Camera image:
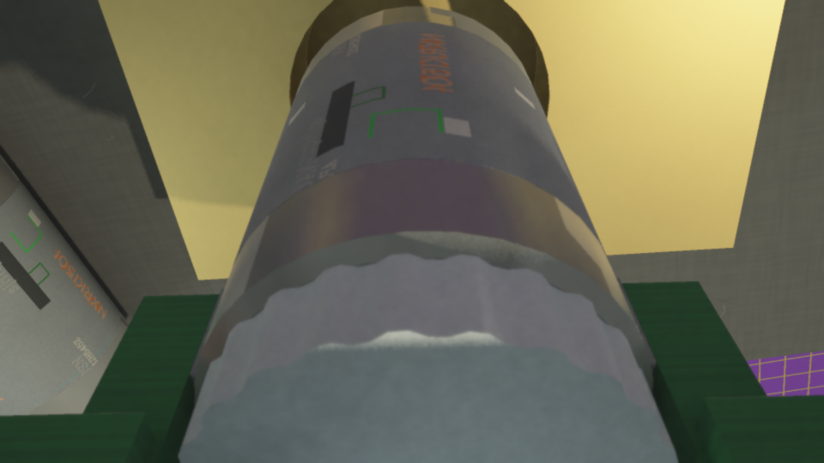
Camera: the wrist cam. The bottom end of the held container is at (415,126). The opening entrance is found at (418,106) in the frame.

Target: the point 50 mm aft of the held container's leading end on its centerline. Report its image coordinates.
(418,239)

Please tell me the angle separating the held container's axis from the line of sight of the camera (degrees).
25°

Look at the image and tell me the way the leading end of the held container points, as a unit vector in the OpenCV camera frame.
[-0.01, -0.55, 0.83]

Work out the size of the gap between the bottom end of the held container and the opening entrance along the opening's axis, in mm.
3.5 mm

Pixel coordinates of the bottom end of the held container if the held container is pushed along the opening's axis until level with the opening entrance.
(415,120)

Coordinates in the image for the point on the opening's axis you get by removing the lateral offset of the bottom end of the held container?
(418,112)

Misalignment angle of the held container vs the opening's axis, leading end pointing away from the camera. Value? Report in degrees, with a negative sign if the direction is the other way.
0

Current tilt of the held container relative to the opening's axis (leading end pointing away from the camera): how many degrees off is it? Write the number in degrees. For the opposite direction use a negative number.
0

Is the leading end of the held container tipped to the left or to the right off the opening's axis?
left

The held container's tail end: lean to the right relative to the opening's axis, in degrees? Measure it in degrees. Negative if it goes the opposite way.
2

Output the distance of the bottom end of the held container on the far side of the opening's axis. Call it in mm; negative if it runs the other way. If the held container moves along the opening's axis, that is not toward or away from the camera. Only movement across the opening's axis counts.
3.8

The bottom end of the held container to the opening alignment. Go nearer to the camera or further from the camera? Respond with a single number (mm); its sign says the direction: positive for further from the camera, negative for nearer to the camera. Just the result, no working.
-3.8
